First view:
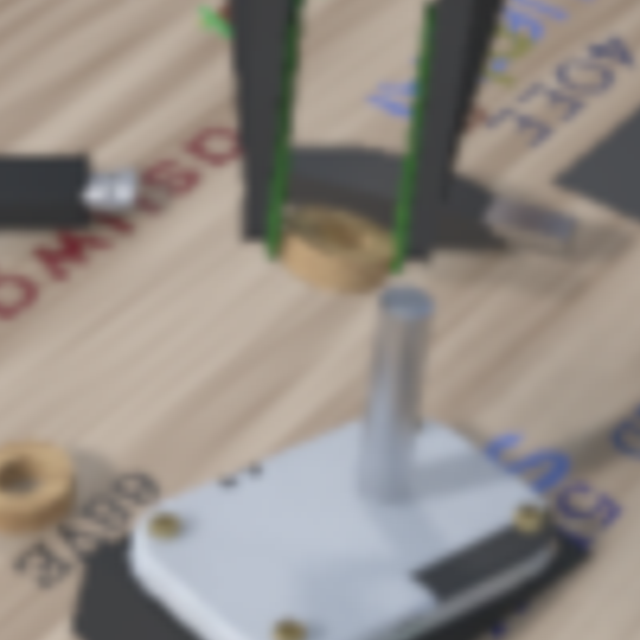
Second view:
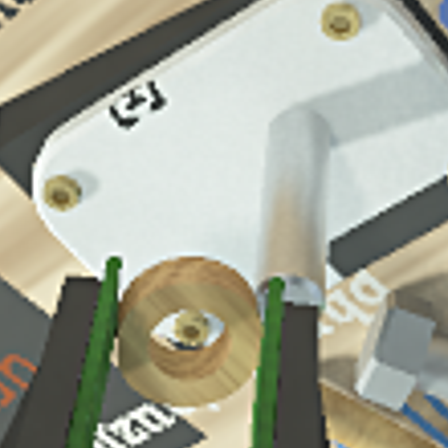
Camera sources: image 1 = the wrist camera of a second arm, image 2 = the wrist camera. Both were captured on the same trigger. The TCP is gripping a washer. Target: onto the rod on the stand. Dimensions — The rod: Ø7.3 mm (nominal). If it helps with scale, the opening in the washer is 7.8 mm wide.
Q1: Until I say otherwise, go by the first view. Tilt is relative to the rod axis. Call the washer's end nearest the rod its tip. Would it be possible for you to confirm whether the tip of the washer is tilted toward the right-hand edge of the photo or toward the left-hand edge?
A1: It is tilted toward the left-hand edge.

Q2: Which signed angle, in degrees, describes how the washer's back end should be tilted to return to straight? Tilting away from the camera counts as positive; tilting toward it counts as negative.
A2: -7°

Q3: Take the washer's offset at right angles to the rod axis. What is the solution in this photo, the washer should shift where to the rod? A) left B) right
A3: B

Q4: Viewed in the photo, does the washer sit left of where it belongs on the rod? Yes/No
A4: Yes
